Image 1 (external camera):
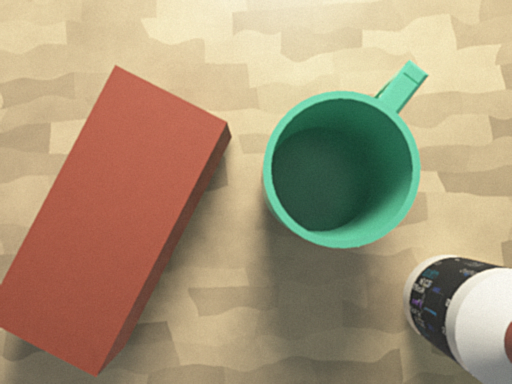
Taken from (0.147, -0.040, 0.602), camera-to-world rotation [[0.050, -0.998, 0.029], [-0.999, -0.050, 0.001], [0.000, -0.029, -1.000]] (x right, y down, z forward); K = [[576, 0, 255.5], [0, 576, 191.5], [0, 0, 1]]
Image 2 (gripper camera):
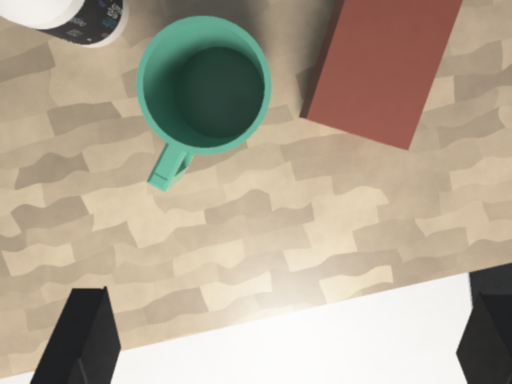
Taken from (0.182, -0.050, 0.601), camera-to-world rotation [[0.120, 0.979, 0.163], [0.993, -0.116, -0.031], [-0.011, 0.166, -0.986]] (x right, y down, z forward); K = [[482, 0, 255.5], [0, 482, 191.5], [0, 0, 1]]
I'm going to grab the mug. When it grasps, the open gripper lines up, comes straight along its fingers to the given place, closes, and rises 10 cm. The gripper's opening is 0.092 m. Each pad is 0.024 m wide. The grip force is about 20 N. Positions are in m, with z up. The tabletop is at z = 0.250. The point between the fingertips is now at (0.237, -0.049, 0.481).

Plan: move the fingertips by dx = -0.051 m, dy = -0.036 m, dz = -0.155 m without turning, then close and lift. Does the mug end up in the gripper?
Yes.

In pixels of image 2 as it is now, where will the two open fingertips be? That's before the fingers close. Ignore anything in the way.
(119, 123) and (282, 125)

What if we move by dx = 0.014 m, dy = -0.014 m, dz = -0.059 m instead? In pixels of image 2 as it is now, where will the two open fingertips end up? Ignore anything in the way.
(132, 292) and (368, 296)

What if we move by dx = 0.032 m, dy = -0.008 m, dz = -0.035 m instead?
(137, 364) and (403, 369)
